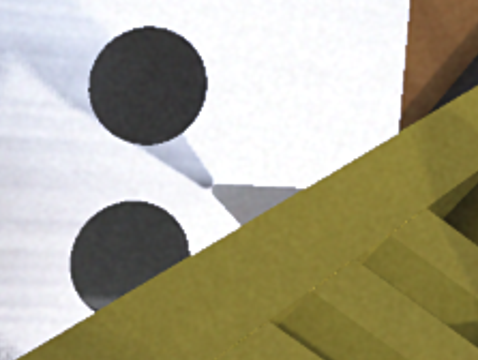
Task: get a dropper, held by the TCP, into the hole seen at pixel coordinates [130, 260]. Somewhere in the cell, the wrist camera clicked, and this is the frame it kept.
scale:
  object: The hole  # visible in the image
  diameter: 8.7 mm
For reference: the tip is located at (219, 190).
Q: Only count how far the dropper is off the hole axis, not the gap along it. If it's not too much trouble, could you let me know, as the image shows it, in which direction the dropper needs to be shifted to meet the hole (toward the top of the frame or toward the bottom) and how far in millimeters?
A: Toward the bottom of the frame, 5.0 mm

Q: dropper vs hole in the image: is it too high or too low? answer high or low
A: high

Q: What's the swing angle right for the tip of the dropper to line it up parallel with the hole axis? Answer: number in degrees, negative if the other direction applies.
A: 0

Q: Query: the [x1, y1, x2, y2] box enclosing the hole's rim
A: [69, 200, 190, 321]

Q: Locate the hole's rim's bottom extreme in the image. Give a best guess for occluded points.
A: (129, 321)

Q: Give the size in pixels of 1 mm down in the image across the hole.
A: 14.1

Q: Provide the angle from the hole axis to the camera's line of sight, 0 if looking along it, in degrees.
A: 11°

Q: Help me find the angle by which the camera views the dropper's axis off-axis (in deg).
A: 12°

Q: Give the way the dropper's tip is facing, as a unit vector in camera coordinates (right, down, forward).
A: [-0.35, 0.09, 0.93]

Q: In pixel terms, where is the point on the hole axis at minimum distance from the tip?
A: (134, 264)

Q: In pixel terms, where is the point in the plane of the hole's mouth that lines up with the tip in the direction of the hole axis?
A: (214, 188)
